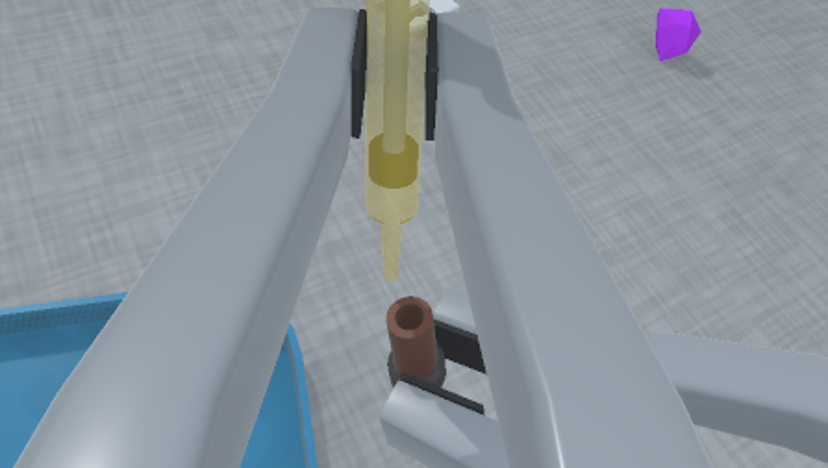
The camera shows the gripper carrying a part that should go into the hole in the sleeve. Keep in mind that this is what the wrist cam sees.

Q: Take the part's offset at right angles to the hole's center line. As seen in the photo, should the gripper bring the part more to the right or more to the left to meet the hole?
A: It should bring it more to the right.
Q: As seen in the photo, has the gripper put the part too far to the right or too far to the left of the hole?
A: It has put it too far to the left.
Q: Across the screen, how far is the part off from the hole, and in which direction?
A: 2.5 mm to the left
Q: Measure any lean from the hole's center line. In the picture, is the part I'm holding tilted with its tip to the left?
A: Yes
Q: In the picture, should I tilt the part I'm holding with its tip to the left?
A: No
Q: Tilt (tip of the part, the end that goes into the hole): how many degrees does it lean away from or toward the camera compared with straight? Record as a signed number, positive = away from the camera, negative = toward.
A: -7.6°
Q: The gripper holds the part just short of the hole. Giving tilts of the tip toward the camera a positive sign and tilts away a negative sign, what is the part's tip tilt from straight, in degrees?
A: +7.6°
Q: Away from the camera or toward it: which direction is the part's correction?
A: Toward the camera.
